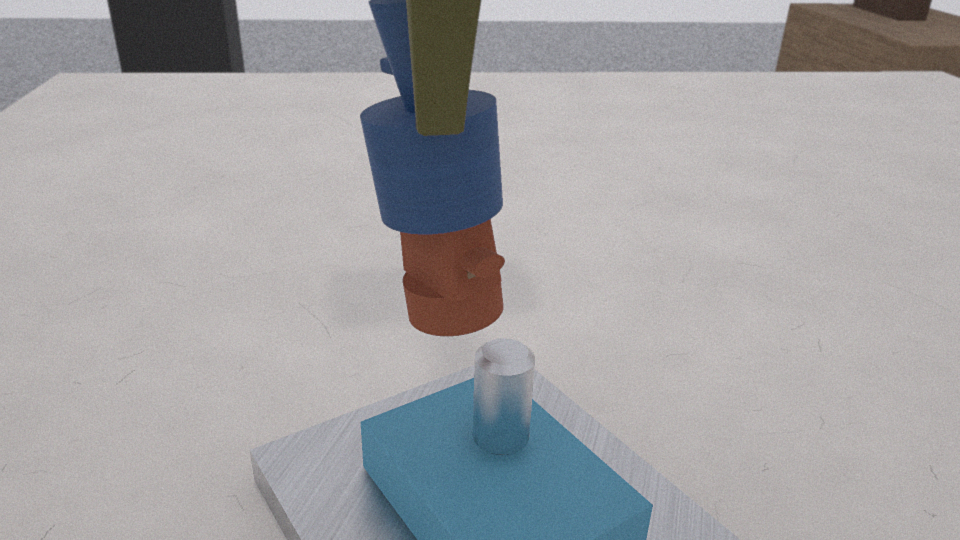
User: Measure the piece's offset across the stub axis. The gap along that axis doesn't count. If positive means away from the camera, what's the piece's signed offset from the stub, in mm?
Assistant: +4 mm
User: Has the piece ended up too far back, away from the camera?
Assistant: Yes
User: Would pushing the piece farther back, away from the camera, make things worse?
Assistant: Yes
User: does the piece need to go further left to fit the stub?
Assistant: no
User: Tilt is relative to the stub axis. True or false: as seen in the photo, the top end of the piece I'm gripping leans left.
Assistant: True
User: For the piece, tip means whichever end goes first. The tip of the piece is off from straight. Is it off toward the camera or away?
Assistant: toward
